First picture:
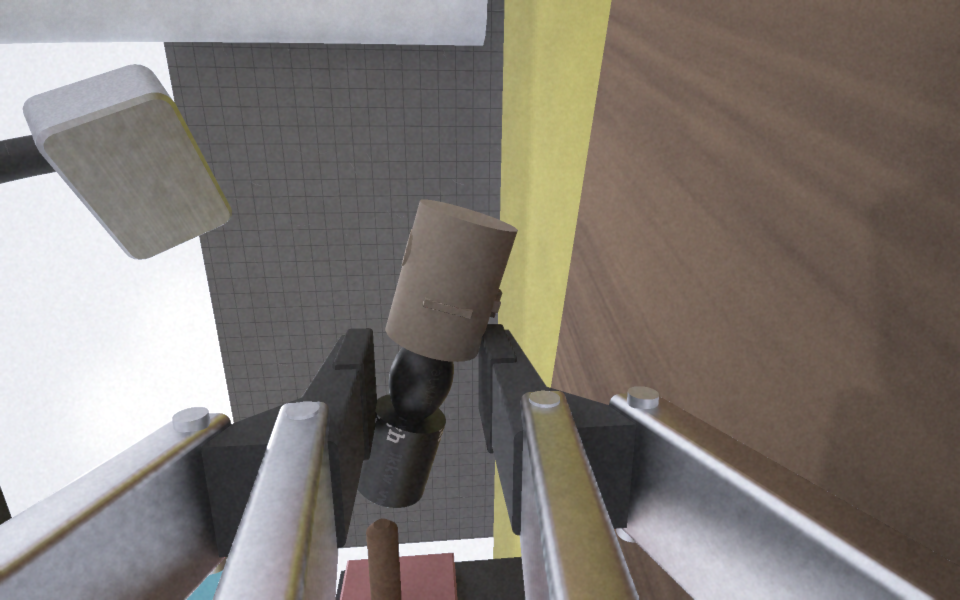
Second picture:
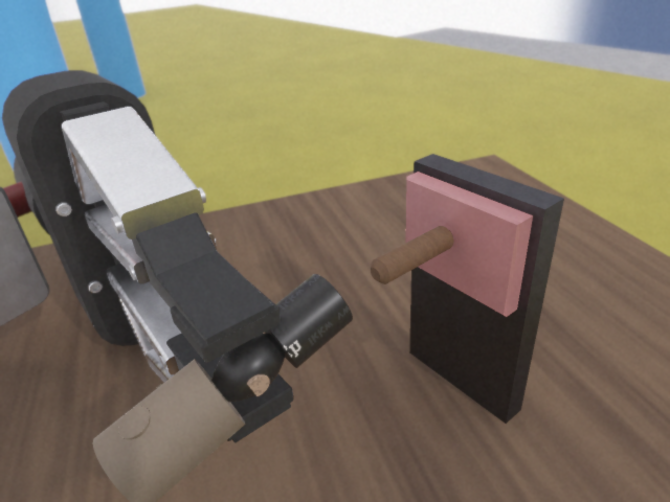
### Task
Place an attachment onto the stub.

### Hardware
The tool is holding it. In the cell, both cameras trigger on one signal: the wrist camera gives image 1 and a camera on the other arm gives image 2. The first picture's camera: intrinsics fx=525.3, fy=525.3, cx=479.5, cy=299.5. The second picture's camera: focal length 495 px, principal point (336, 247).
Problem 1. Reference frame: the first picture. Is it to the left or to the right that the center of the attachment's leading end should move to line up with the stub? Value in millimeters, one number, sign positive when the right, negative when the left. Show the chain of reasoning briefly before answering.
Leading end at (389, 484), stub at (381, 524)
Gap along the axis ≈ 13.0 mm
Pushed straight on, it lands at (392, 531)
Its miss has a component of 9.8 px to the right
Scale that way ≈ 4.23 px/mm
Offset = 9.8 / 4.23 = 2.3 mm
Final answer: -2.3

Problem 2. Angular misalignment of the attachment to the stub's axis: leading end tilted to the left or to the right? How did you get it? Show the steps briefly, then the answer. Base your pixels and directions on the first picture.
Leading end at (389, 484)
50 mm back along its center line: (448, 285)
If it were straight, that would be at (377, 275)
The difference has a component of 69.3 px to the right
At about 4.84 px/mm, that's 69.3 / 4.84 = 14.3 mm
Its rear end leans asin(14.3 / 50) = 17° that way, so its leading end points to the left
Final answer: Left

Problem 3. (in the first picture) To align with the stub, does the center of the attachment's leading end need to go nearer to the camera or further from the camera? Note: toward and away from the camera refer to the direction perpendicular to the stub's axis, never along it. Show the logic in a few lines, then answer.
The first picture: leading end at (389, 484), stub at (381, 524)
The second picture: leading end at (332, 297), stub at (375, 274)
Let g be the gap along the axis, d the offset away from the first picture's camera, and s the offset to the right in the first picture
s ≈ 2.3 mm
In the first picture it looks 8.2 mm out along the axis: 0.78 g + 0.62 d - 0.01 s = 8.2
In the second picture it looks 13.0 mm out along the axis: 0.84 g - 0.43 d + 0.33 s = 13.0
Solving: g = 13.0 mm, d = -3.1 mm
Final answer: Further
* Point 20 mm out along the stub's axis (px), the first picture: (377, 451)
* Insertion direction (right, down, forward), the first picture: [0.00, 0.96, 0.28]
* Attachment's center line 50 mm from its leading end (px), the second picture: (177, 426)
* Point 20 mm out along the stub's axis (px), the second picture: (317, 305)
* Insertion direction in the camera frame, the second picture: [0.78, -0.37, 0.50]
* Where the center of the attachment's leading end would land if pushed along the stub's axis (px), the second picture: (368, 277)

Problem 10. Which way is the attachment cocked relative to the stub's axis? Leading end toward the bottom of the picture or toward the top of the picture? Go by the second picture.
Up

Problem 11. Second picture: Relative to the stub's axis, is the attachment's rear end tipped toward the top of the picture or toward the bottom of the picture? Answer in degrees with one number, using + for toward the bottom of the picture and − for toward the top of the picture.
+11
